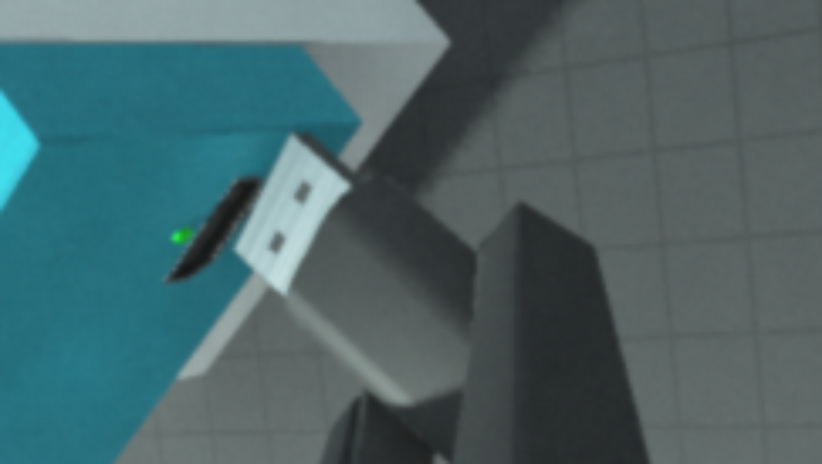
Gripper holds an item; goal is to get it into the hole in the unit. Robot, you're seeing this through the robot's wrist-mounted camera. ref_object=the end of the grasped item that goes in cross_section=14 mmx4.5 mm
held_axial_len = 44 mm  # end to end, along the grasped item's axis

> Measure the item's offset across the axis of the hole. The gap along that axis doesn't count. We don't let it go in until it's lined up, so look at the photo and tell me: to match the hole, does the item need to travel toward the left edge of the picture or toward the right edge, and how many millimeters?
Toward the left edge, 7 mm
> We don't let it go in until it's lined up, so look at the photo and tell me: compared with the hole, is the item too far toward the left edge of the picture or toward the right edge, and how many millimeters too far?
Toward the right edge, 7 mm
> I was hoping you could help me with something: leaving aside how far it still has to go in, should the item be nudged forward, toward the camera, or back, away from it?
back
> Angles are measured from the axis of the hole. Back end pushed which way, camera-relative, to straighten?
Away from the camera.
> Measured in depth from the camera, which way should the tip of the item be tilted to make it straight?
Toward the camera
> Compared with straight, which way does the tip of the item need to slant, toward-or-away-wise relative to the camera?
Toward the camera
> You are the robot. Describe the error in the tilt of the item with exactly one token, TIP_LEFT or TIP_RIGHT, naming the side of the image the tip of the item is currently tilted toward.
TIP_LEFT
